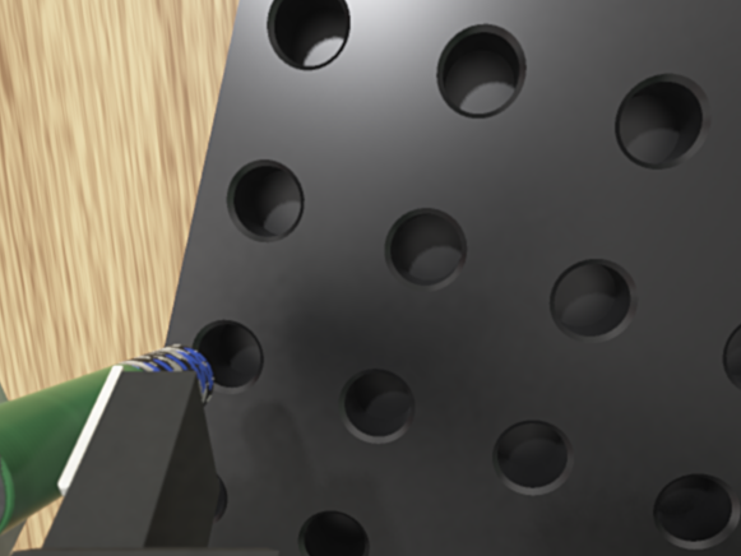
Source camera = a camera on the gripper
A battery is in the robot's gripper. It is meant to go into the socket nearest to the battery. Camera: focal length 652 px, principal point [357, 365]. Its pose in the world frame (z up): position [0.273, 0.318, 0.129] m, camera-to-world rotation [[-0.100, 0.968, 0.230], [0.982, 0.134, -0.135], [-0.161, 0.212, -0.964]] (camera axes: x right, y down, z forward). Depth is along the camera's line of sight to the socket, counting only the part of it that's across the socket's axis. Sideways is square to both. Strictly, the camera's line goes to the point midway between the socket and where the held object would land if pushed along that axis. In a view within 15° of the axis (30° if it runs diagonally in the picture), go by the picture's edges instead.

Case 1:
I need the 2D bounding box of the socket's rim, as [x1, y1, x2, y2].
[196, 324, 258, 389]
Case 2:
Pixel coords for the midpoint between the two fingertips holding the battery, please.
[77, 428]
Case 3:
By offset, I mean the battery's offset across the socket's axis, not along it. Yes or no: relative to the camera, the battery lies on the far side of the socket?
No
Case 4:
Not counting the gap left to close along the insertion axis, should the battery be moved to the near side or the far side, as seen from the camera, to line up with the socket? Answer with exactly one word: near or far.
far
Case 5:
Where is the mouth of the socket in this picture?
[227, 357]
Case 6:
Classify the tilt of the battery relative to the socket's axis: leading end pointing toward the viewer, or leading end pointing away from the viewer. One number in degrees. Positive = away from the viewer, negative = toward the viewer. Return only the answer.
1
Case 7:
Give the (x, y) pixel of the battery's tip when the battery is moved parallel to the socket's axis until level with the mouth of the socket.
[241, 346]
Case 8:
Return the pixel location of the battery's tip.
[180, 379]
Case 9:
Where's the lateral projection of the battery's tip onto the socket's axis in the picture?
[162, 393]
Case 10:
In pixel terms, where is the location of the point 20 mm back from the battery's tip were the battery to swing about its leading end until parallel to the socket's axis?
[108, 419]
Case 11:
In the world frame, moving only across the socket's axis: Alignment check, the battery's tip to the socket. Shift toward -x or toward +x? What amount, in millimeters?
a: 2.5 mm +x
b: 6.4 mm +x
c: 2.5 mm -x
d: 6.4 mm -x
a
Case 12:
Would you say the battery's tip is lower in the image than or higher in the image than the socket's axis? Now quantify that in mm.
Higher, 0.5 mm
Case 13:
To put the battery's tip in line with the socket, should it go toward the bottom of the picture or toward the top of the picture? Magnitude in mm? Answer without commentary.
Down, 0.5 mm
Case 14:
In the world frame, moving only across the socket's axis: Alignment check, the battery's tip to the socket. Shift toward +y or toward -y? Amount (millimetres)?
-y, 2.7 mm
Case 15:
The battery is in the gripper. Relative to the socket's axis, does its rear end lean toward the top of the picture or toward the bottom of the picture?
Up
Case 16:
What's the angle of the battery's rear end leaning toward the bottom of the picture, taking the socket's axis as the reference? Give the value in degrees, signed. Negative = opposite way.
-2
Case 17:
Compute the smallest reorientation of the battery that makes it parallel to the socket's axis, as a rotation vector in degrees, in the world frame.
[0, 2, 0]
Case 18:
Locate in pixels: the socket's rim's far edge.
[200, 372]
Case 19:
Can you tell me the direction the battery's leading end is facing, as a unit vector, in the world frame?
[0.03, 0.00, -1.00]
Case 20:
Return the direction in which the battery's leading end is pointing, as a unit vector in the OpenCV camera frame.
[0.16, -0.18, 0.97]
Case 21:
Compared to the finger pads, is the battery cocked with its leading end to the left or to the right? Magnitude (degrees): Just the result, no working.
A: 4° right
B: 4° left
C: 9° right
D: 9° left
C
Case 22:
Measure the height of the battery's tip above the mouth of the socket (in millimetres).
27.1 mm
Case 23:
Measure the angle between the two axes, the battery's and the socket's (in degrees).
2°
